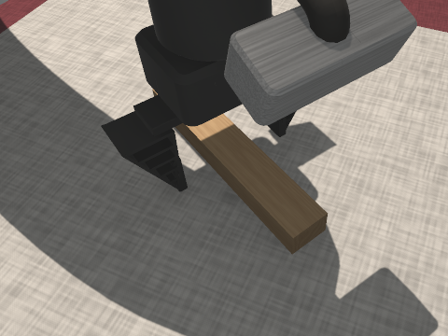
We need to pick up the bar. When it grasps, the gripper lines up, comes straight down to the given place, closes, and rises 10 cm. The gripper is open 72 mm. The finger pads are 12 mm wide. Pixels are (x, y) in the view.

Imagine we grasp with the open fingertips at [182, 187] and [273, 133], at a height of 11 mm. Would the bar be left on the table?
No.
